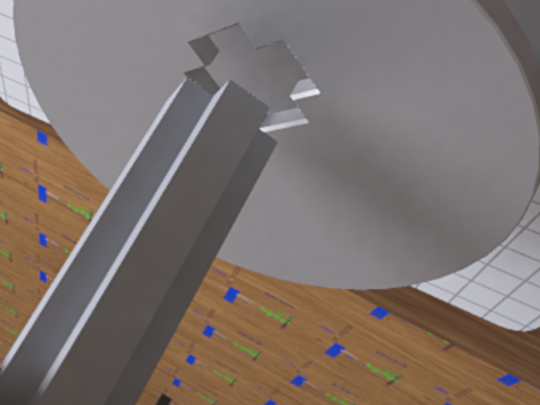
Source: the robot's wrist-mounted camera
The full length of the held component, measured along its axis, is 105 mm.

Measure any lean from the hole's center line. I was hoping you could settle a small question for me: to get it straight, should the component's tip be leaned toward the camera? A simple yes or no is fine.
Yes
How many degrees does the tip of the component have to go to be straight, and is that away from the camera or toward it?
2°, toward the camera
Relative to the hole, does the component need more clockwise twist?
Yes.
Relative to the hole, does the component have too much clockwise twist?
No.
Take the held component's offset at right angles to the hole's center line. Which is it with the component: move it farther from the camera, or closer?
Move it closer to the camera, 1.0 mm.
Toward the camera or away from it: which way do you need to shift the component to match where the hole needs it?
Toward
